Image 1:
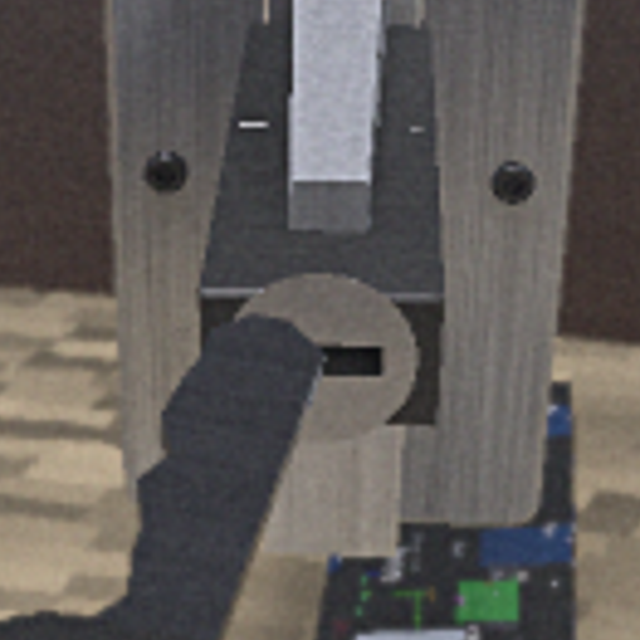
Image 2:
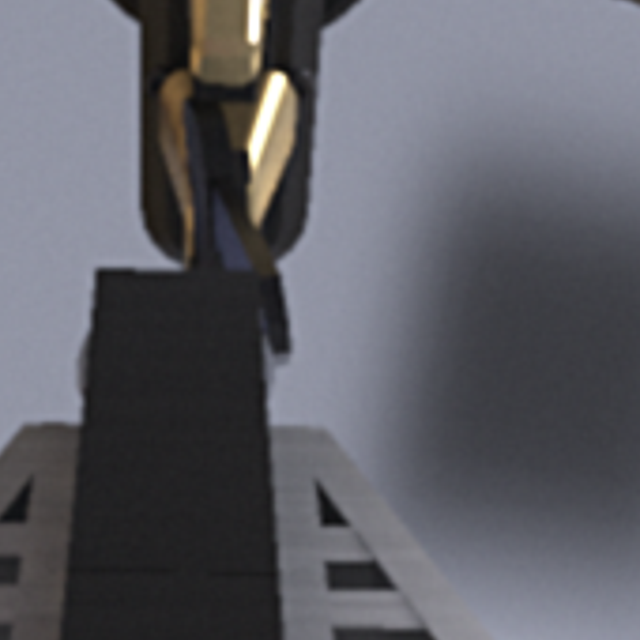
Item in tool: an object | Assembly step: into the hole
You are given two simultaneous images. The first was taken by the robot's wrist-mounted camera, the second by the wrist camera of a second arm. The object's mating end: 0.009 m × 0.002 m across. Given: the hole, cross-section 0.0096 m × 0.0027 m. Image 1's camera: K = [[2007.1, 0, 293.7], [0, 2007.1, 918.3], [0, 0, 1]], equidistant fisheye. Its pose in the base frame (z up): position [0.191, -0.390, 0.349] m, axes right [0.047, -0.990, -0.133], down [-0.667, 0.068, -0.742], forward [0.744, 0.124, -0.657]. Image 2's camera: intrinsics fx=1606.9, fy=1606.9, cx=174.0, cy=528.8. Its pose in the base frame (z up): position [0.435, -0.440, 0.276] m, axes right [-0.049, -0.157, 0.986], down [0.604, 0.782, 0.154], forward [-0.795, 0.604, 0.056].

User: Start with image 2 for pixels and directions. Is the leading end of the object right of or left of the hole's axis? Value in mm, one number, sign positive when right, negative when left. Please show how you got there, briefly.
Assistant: Tip at (278, 339), hole at (175, 376)
Gap along the axis ≈ 11.2 mm
Pushed straight in, it lands at (285, 414)
Its miss has a component of 108.1 px right
Scale that way ≈ 13.16 px/mm
Offset = 108.1 / 13.16 = 8.2 mm
Answer: 8.2
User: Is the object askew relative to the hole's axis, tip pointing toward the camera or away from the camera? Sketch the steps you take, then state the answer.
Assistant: Tip at (278, 339)
50 mm back along its center line: (204, 178)
If it were straight, that would be at (258, 97)
The difference has a component of 73.5 px away from the camera
At about 8.68 px/mm, that's 73.5 / 8.68 = 8.5 mm
Its rear end leans asin(8.5 / 50) = 10° that way, so its tip points toward the camera
Answer: toward
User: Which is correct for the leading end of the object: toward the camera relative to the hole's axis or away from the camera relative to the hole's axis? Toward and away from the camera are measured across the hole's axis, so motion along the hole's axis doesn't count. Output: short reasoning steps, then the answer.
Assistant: Image 2: tip at (278, 339), hole at (175, 376)
Image 1: tip at (269, 328), hole at (320, 359)
Let g be the gap along the axis, d the offset away from image 2's camera, and s the offset to the right in image 2
s ≈ 8.2 mm
In image 2 it looks 3.1 mm out along the axis: 0.53 g - 0.84 d + 0.05 s = 3.1
In image 1 it looks -3.7 mm across the axis (right is positive): -1.0 d + 0.02 s = -3.7
Solving: g = 11.2 mm, d = 3.9 mm
Answer: away
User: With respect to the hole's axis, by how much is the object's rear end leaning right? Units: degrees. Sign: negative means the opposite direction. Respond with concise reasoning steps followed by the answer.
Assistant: Tip at (278, 339)
50 mm back along its center line: (204, 178)
If it were straight, that would be at (258, 97)
The difference has a component of 56.4 px left
At about 9.24 px/mm, that's 56.4 / 9.24 = 6.1 mm
Its rear end leans asin(6.1 / 50) = 7° that way, so its tip points right
Answer: -7
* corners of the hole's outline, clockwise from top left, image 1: (257, 342), (383, 346), (382, 377), (257, 373)
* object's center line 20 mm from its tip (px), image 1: (197, 500)
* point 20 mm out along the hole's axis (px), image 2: (177, 251)
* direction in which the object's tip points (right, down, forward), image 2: [0.11, 0.46, -0.88]
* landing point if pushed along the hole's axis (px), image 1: (277, 260)
